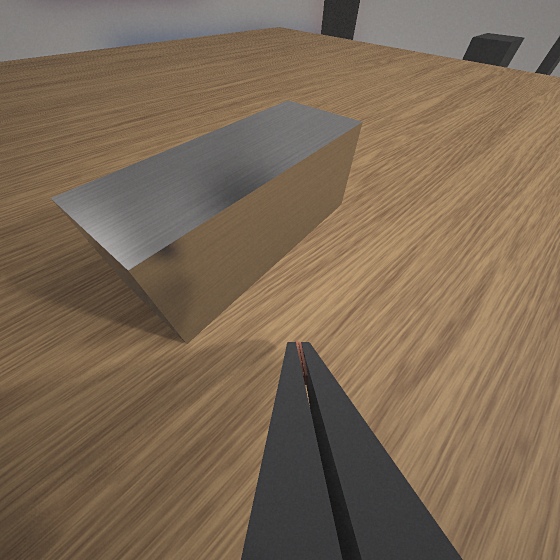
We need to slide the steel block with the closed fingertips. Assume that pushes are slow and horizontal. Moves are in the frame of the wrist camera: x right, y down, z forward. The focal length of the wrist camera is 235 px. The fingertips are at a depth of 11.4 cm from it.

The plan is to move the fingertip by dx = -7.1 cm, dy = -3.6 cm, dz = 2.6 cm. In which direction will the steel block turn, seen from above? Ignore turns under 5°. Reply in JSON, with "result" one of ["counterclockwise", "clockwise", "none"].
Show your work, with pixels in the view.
The push goes from (298, 345) to (174, 272).
In the view, it goes mostly left.
The center of mass is at (245, 202). Projected to the push's height, it's at (248, 226).
The push's line passes below the center of mass.
Pushing left, below the center of mass, turns it clockwise.
Answer: {"result": "clockwise"}
